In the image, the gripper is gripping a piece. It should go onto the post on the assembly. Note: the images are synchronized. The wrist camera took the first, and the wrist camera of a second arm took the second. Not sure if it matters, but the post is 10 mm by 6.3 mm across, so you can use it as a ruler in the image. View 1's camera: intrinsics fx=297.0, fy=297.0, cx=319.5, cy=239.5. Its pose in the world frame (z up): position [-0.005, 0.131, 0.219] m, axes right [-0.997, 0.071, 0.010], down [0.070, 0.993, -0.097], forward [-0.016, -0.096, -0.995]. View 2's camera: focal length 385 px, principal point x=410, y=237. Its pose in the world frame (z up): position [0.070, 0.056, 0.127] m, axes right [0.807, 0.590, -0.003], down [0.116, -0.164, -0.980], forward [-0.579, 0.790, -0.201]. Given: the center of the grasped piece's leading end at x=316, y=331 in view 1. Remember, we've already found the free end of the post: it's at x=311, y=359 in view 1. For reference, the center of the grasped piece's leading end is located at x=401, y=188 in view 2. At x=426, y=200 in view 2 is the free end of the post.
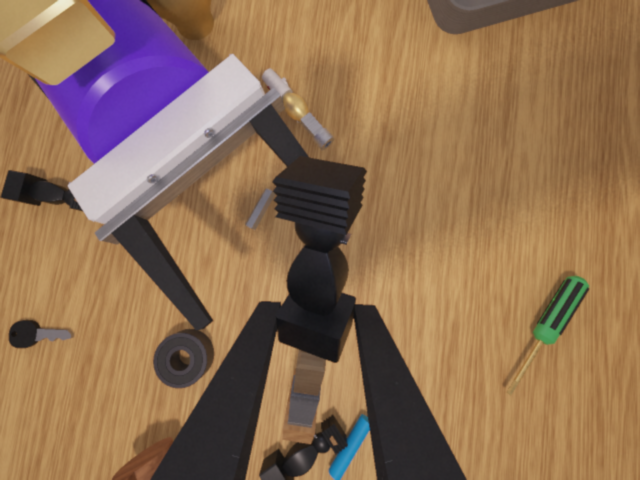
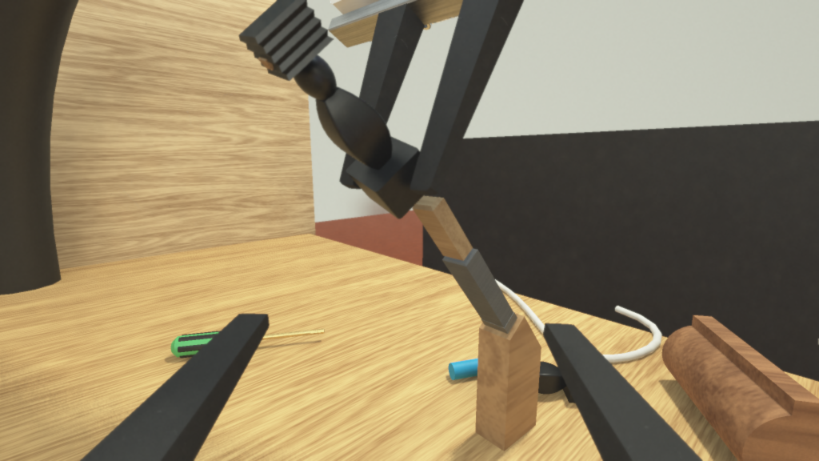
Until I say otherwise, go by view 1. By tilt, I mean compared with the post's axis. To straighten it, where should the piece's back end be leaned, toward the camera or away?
It should be leaned toward the camera.

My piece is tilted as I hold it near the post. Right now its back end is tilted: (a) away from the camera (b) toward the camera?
a

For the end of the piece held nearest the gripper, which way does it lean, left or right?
left

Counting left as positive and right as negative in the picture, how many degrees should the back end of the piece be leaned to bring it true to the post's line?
-5°

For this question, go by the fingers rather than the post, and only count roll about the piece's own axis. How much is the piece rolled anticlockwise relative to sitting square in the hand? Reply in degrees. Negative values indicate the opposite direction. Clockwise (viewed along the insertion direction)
-20

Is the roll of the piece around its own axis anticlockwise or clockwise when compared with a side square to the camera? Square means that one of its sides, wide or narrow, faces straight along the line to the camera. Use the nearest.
clockwise

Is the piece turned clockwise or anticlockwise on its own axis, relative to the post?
clockwise

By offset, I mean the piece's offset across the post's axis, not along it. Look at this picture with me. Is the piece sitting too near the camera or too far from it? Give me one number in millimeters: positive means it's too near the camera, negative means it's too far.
-5.3 mm

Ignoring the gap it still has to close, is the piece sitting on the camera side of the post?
No
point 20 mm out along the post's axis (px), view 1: x=317, y=331
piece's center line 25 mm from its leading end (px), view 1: x=318, y=277
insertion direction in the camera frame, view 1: [-0.10, 0.70, 0.71]
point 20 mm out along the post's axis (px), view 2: x=396, y=152
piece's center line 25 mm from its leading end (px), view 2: x=354, y=128
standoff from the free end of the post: 10.0 mm
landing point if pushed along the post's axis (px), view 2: x=416, y=211
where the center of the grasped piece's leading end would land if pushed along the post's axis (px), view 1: x=313, y=344

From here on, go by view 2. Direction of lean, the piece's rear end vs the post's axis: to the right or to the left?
left

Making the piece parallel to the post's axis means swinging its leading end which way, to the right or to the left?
left
